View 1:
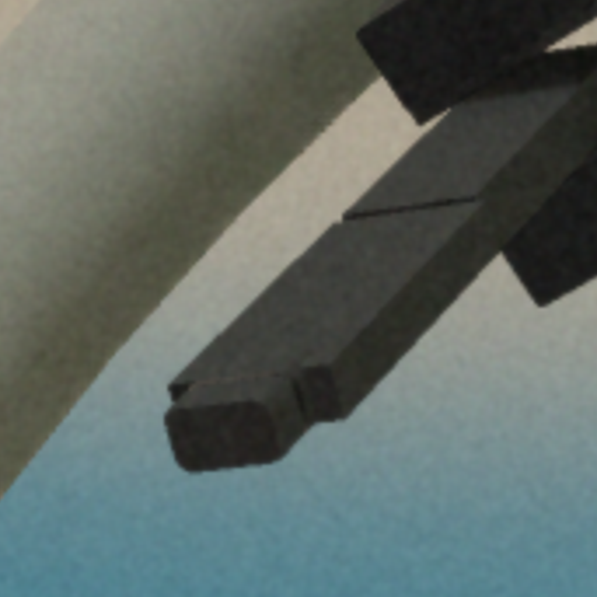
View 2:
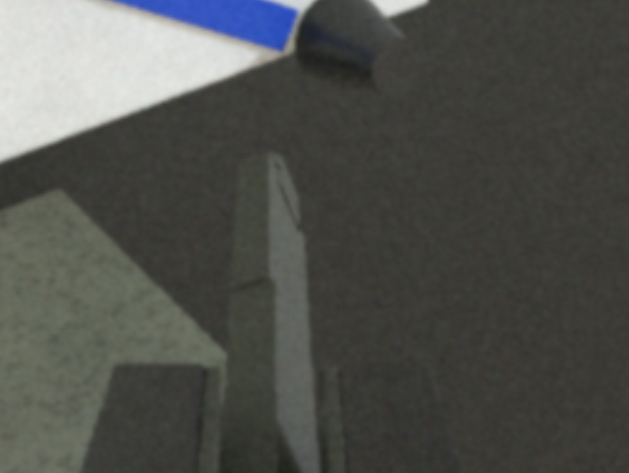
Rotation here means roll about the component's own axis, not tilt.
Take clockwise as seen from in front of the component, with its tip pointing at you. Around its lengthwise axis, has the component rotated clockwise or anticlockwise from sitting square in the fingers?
Clockwise
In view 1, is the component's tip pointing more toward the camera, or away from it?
Toward
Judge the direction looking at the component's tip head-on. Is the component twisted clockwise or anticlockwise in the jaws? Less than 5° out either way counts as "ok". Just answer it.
Clockwise
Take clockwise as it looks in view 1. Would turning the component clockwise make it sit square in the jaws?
No
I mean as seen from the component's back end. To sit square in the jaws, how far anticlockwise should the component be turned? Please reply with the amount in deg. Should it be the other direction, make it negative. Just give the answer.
-21
